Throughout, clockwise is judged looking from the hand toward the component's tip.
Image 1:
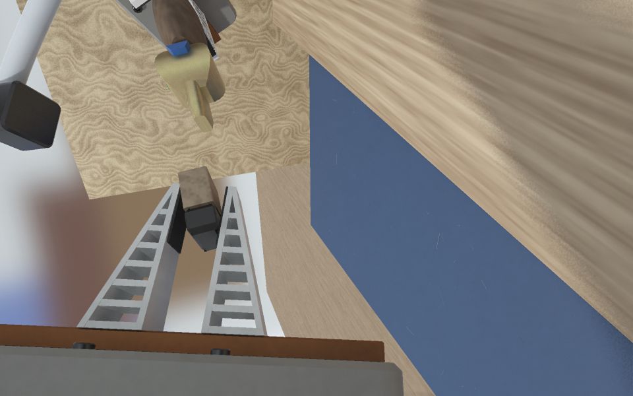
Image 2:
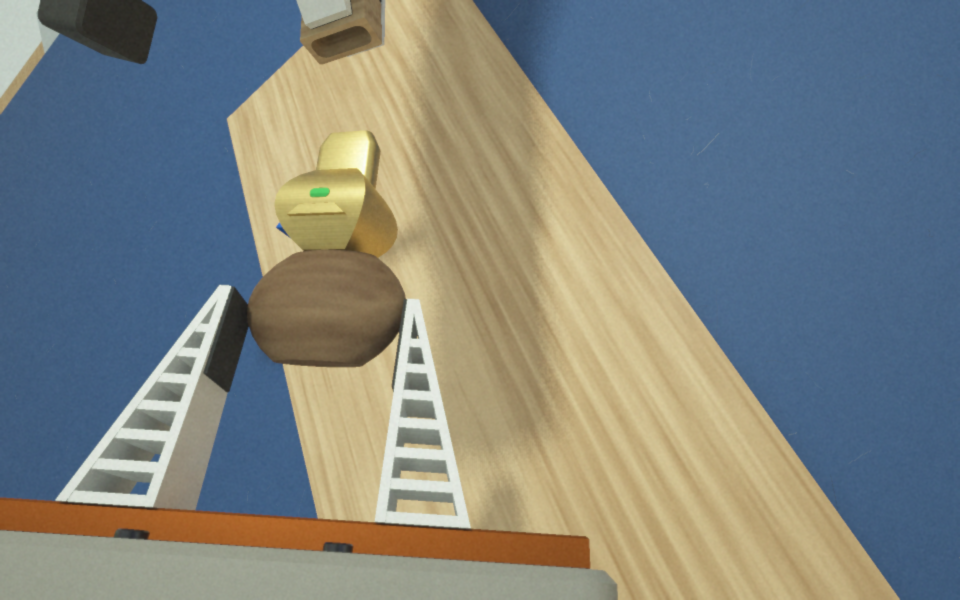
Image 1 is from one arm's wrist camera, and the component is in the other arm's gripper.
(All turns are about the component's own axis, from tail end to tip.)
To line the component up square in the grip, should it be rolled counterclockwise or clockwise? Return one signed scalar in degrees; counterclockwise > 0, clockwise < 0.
-14
